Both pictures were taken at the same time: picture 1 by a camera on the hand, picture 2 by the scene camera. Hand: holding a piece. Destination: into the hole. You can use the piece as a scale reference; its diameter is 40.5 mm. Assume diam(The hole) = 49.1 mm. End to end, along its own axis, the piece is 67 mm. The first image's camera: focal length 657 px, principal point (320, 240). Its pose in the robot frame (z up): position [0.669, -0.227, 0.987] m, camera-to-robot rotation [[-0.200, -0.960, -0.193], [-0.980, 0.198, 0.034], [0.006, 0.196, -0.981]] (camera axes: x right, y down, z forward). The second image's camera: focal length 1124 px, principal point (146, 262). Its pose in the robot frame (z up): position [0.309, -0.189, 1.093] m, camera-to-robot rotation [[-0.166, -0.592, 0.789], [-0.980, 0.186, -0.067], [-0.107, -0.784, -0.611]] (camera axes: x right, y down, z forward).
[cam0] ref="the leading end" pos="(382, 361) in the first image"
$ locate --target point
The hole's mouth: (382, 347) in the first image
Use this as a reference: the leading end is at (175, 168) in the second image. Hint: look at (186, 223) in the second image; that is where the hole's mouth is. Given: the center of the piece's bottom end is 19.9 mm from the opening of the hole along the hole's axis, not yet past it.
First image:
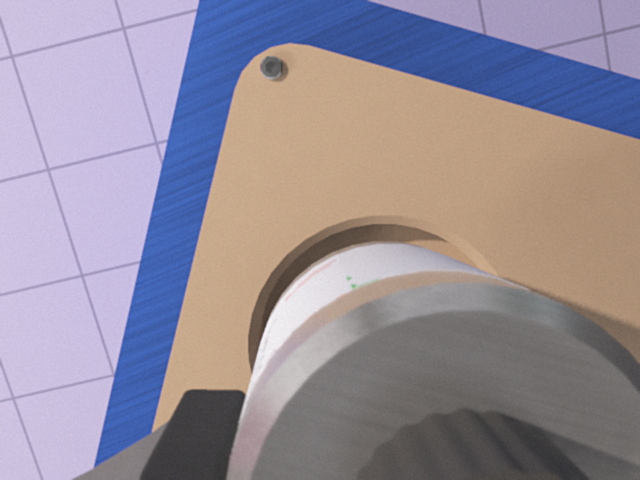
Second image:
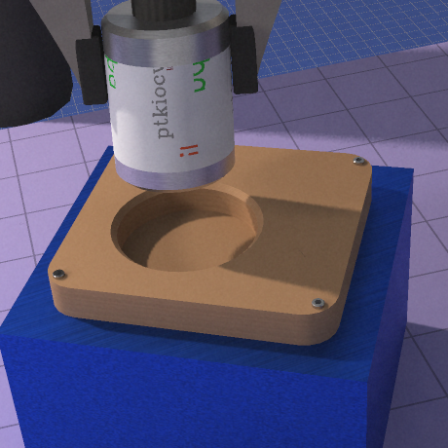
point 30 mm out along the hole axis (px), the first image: (401, 418)
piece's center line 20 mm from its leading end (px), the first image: (401, 398)
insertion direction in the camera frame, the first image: [-0.01, -0.20, 0.98]
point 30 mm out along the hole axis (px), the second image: (178, 150)
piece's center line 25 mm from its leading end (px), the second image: (170, 99)
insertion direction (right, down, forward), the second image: [0.11, 0.78, 0.61]
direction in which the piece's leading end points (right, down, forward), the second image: [0.08, 0.86, 0.50]
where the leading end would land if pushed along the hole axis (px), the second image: (180, 215)
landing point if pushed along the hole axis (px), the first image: (372, 323)
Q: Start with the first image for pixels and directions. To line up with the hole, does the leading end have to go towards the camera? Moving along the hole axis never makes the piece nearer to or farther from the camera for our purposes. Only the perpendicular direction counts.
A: no
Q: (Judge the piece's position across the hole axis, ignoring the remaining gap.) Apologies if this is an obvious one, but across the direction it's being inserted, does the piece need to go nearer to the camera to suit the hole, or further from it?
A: further
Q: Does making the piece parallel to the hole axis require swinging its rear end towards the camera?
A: no
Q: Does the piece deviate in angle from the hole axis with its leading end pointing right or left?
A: left
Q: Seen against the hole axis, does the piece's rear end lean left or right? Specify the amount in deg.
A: 3° right
